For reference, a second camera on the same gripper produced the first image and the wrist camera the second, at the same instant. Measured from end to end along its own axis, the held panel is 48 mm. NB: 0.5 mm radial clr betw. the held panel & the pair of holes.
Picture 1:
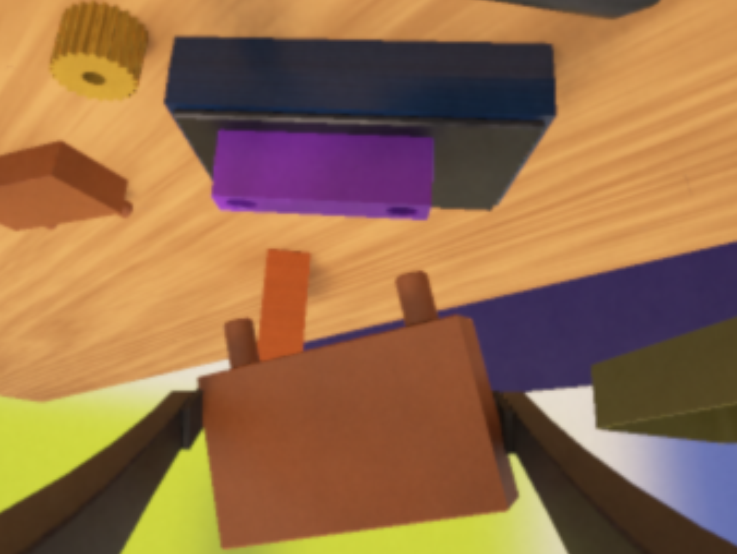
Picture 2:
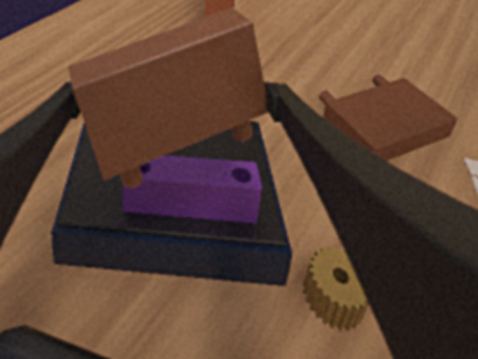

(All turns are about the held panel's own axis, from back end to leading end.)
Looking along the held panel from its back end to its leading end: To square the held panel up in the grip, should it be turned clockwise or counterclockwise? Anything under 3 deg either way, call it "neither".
clockwise
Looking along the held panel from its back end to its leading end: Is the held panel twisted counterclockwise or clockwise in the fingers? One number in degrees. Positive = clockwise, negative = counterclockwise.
-20.1
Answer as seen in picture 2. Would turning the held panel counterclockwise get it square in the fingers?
no
